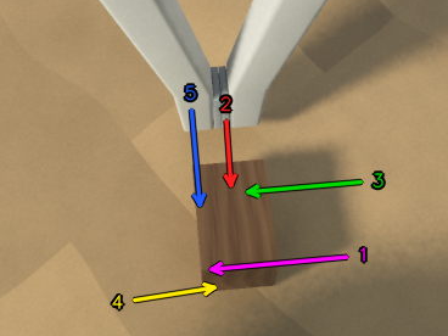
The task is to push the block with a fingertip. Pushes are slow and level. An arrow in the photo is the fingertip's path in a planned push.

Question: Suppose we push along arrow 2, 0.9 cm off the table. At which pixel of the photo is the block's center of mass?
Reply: [233, 225]

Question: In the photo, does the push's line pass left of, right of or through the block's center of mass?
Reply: Through it

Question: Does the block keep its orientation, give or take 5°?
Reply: Yes.
